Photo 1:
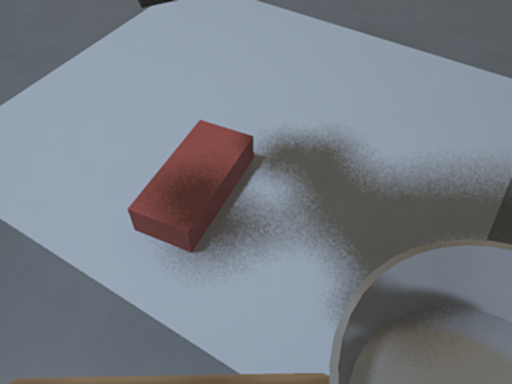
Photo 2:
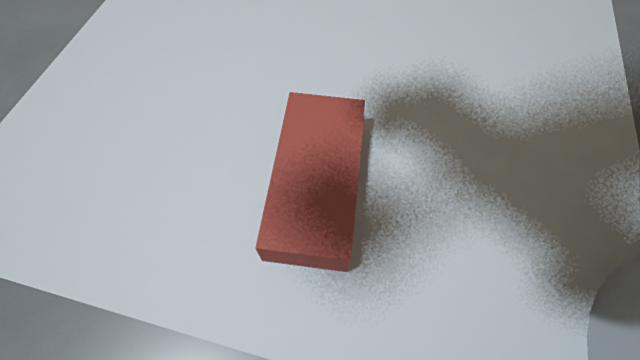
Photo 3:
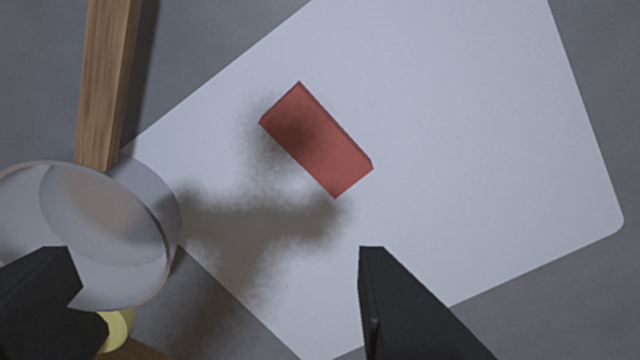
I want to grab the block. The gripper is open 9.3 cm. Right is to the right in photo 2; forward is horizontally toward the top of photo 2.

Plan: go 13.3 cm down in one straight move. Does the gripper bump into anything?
No.
